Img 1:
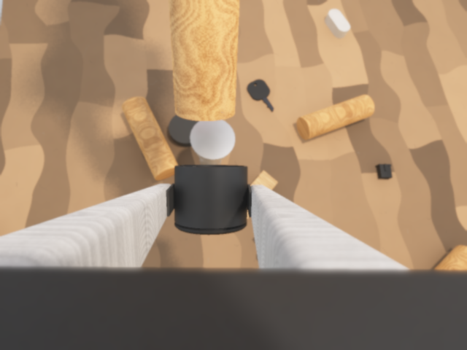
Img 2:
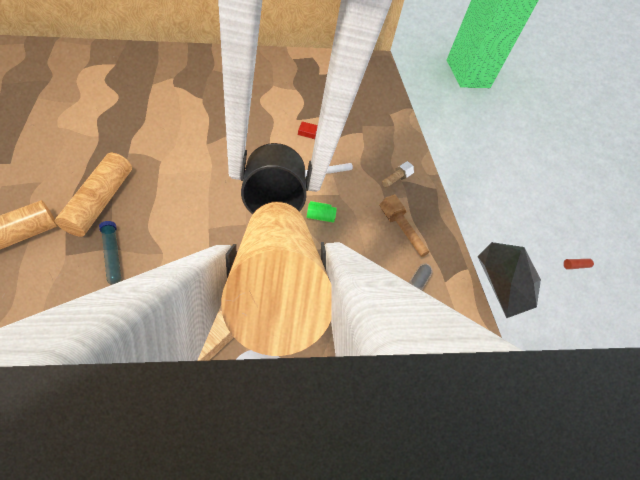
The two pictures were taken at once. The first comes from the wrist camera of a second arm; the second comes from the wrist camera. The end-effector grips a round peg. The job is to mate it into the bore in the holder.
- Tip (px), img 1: x=205, y=112
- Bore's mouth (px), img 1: x=211, y=165
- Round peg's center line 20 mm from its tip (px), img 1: x=204, y=69
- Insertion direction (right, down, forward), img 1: [-0.01, 1.00, 0.07]
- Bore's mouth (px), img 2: x=273, y=195
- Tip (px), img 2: x=277, y=231
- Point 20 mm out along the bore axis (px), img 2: x=272, y=215
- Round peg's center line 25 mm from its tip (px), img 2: x=277, y=242
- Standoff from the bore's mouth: 26.8 mm
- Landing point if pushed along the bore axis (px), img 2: x=279, y=203
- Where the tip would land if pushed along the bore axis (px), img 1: x=205, y=165

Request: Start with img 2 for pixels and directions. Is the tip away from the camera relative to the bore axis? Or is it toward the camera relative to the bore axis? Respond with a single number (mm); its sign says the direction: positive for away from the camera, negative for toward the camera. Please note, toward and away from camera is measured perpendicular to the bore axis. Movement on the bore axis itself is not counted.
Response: 4.7

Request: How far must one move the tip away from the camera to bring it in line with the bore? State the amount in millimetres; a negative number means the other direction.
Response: -4.7

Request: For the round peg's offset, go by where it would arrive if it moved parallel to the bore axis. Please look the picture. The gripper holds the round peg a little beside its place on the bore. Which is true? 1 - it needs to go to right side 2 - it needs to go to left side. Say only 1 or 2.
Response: 2

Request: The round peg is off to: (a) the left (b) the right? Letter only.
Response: b

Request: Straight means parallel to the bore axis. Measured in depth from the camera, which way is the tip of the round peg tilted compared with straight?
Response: Away from the camera
